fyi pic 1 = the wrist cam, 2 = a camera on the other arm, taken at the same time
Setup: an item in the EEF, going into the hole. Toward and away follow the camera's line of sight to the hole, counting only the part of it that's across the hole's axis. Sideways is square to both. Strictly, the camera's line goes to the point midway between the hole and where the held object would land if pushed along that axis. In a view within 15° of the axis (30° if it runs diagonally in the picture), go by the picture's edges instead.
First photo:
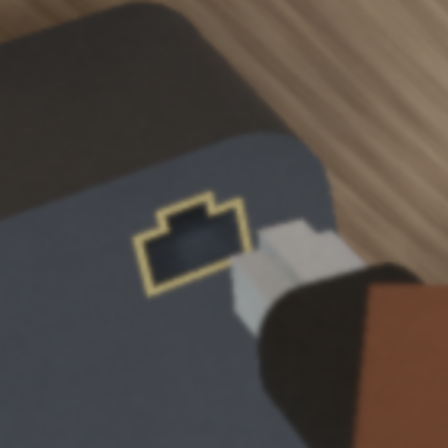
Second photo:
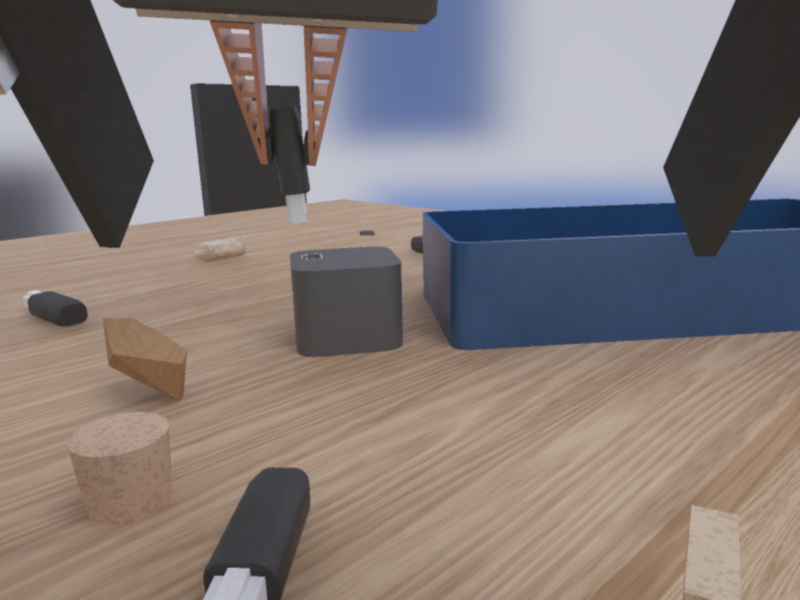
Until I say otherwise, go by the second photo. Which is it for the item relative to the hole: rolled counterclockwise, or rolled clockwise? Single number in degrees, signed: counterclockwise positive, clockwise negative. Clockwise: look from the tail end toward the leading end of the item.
-7
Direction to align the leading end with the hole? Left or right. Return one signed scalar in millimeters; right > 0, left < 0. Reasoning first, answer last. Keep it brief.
Leading end at [300, 221], hole at [313, 256]
Gap along the axis ≈ 17.6 mm
Pushed straight in, it lands at [303, 255]
Its miss has a component of 10.6 px left
Scale that way ≈ 1.93 px/mm
Offset = 10.6 / 1.93 = 5.5 mm
Answer: 5.5
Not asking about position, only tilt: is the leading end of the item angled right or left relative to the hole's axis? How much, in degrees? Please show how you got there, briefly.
Leading end at [300, 221]
50 mm back along its center line: [285, 122]
If it were straight, that would be at [294, 121]
The difference has a component of 8.7 px left
At about 2.04 px/mm, that's 8.7 / 2.04 = 4.3 mm
Its tail end leans asin(4.3 / 50) = 5° that way, so its leading end points right
Answer: 5 deg right
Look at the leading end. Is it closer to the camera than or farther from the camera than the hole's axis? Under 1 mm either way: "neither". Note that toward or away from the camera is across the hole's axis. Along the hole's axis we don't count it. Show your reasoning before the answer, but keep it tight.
The second photo: leading end at [300, 221], hole at [313, 256]
The first photo: leading end at [283, 269], hole at [194, 246]
Let g be the gap along the axis, d the offset away from the second photo's camera, and s the offset to the right in the second photo
s ≈ -5.5 mm
In the second photo it looks 18.2 mm out along the axis: 0.98 g + 0.2 d = 18.2
In the first photo it looks 6.3 mm across the axis (right is positive): 0.94 d - 0.35 s = 6.3
Solving: g = 17.6 mm, d = 4.7 mm
Answer: Farther
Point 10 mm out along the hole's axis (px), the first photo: [225, 289]
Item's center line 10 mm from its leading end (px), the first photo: [320, 311]
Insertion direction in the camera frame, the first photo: [-0.41, -0.42, 0.81]
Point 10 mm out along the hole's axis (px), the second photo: [312, 237]
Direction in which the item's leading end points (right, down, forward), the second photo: [0.11, 0.95, 0.28]
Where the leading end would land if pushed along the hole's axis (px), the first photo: [223, 195]
